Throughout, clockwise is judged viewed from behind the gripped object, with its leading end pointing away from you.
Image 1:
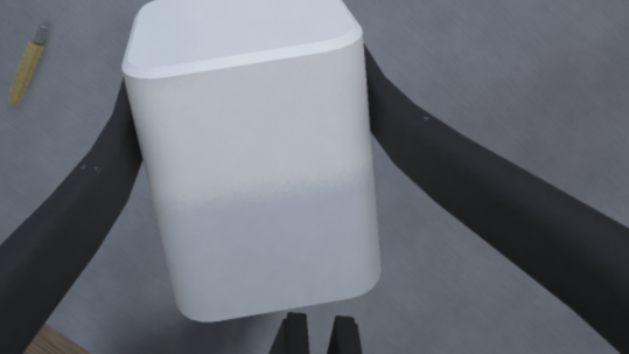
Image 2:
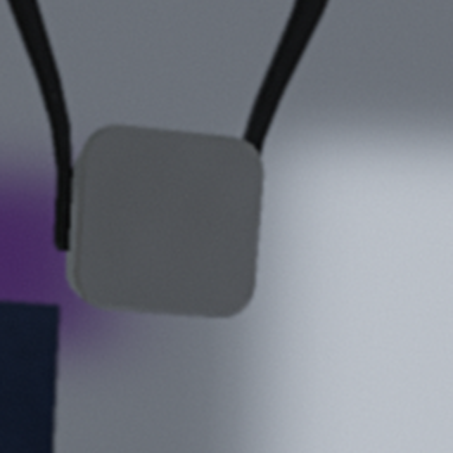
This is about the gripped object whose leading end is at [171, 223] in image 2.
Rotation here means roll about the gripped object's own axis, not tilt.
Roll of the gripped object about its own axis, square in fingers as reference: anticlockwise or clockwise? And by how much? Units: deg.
anticlockwise, 1.0°

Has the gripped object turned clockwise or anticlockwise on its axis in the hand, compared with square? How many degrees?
anticlockwise, 1.0°
